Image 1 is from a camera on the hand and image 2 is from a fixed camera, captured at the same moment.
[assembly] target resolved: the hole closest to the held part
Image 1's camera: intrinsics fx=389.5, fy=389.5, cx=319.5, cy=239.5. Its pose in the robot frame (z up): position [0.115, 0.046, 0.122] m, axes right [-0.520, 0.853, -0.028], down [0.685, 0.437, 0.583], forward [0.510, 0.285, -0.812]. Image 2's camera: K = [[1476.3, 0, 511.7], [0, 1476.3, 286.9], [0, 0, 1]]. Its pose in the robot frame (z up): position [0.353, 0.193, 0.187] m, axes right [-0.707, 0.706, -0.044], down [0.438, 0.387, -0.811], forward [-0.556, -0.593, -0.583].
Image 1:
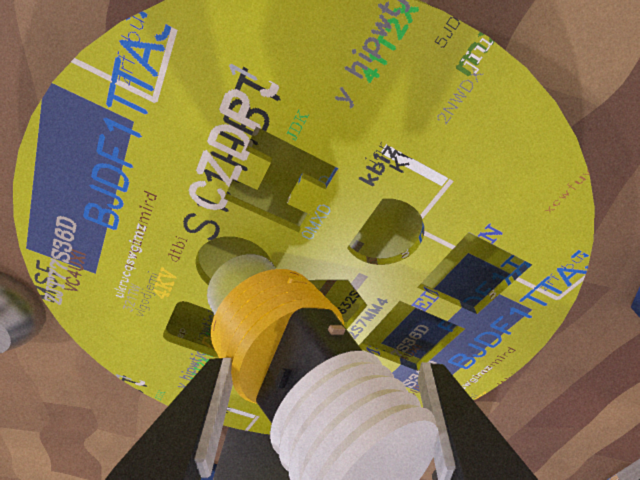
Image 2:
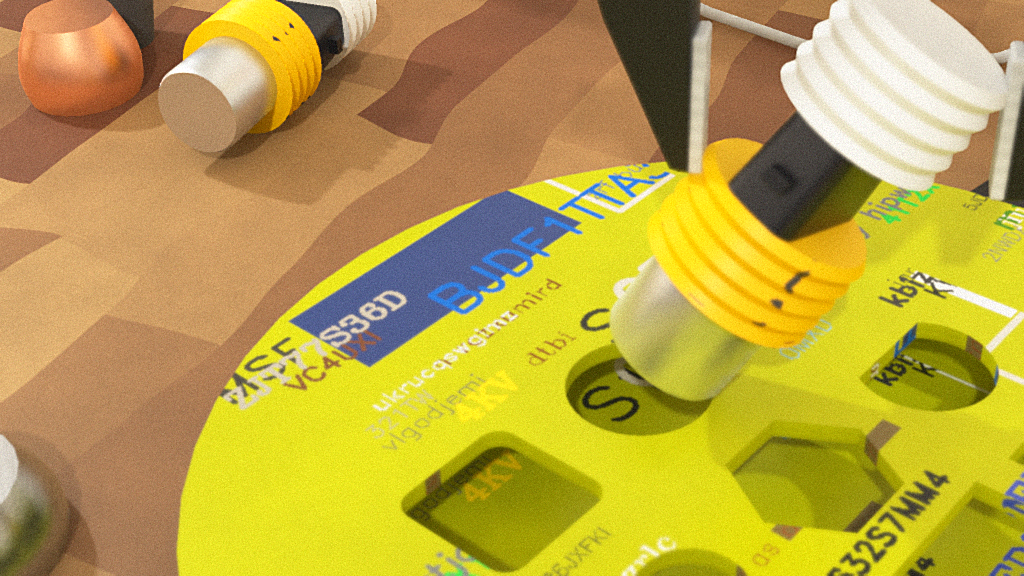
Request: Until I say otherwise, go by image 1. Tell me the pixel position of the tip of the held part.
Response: [242, 285]
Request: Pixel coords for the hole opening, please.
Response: [234, 268]
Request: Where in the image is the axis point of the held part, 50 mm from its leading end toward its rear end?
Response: [326, 399]
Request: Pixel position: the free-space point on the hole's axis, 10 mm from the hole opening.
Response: [228, 288]
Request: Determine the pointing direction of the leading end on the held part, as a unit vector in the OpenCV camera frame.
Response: [-0.52, -0.41, 0.75]
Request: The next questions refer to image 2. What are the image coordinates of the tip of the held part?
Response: [663, 351]
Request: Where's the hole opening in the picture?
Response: [639, 386]
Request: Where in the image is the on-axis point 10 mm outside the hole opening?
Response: [639, 341]
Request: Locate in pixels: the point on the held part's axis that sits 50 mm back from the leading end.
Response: [848, 135]
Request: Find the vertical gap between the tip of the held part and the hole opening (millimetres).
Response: 8.4 mm
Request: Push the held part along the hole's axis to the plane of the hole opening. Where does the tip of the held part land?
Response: [662, 389]
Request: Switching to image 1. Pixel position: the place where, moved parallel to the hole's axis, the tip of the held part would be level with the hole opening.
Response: [247, 268]
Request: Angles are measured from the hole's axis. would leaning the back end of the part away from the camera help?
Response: yes
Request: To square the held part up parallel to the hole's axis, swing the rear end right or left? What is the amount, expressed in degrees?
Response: Left, 28 deg
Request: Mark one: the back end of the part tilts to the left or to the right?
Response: right
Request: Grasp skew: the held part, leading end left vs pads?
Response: Yes
